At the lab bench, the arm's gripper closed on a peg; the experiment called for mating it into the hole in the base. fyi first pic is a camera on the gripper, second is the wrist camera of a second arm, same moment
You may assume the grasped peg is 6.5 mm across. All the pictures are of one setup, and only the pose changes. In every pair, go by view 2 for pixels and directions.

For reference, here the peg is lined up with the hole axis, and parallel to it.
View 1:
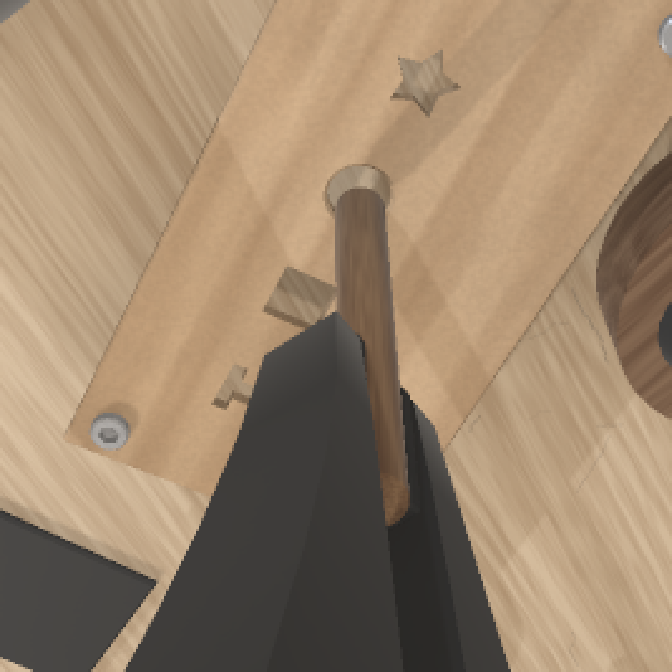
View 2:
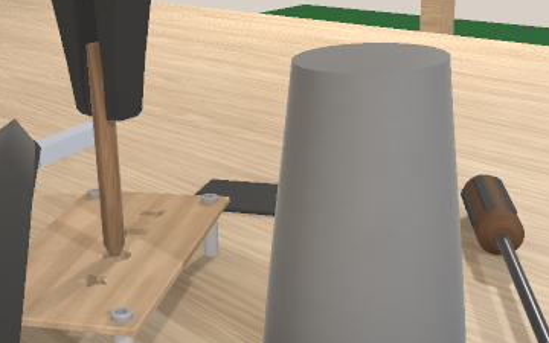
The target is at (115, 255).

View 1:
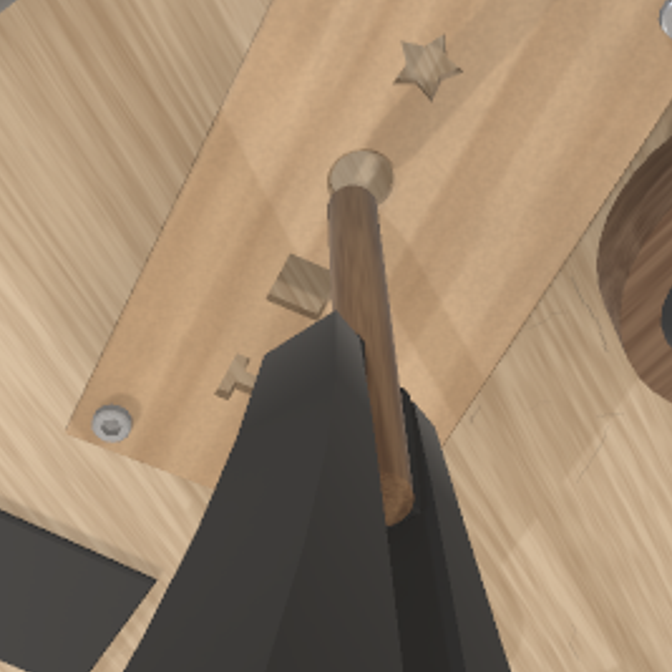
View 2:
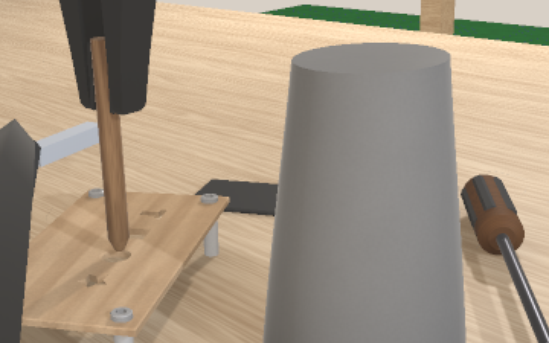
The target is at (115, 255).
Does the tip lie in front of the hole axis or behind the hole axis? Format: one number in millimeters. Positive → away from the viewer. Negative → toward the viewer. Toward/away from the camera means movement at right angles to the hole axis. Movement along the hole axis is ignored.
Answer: 1.4
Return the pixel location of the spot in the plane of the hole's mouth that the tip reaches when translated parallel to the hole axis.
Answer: (120, 253)

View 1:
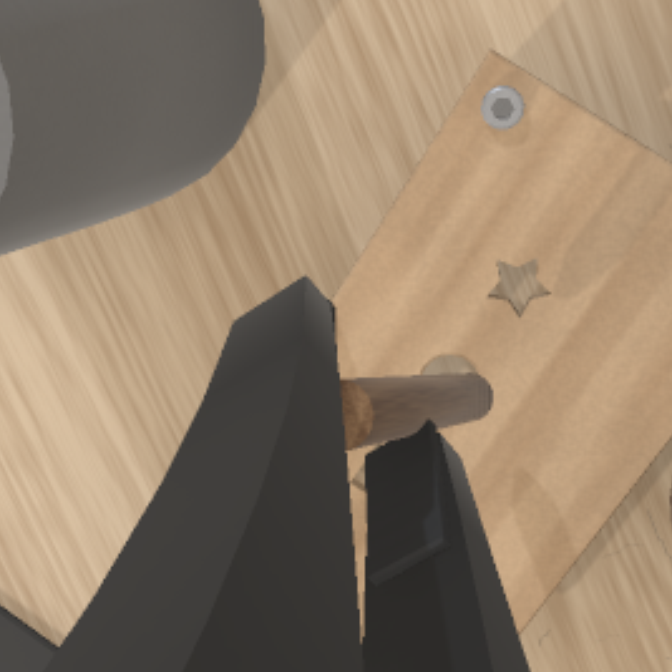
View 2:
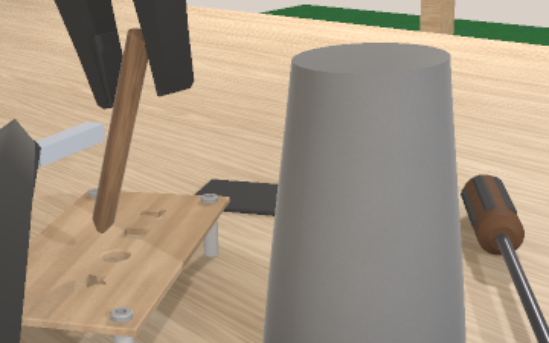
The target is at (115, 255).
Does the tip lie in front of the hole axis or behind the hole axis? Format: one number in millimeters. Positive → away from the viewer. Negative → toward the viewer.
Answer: -2.4
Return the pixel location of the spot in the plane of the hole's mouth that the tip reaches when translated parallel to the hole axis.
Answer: (103, 259)

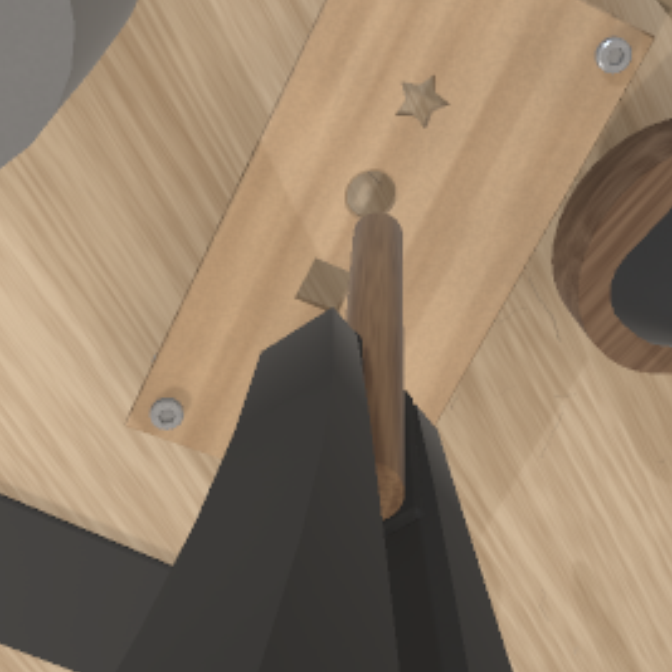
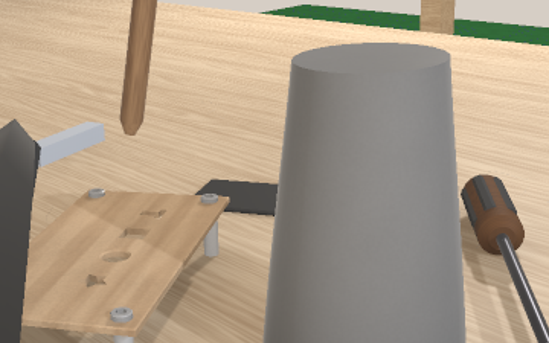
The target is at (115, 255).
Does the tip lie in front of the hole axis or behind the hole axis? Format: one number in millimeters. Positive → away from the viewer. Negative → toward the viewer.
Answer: -9.2
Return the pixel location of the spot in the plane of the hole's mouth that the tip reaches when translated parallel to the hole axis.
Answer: (139, 266)
